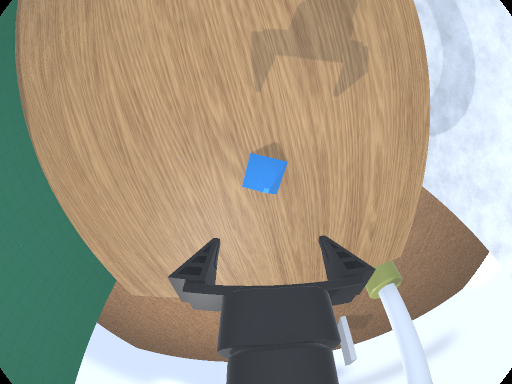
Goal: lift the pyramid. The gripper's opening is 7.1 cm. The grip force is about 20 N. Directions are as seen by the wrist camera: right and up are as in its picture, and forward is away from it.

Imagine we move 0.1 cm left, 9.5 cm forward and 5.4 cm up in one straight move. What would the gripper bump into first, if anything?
The table

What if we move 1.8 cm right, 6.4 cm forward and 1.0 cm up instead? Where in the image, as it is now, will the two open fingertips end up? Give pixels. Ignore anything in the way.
(248, 215) and (315, 214)

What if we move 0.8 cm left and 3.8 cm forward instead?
(219, 230) and (297, 229)

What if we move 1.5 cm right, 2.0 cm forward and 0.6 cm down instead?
(243, 242) and (327, 238)

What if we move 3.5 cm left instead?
(174, 238) and (270, 239)
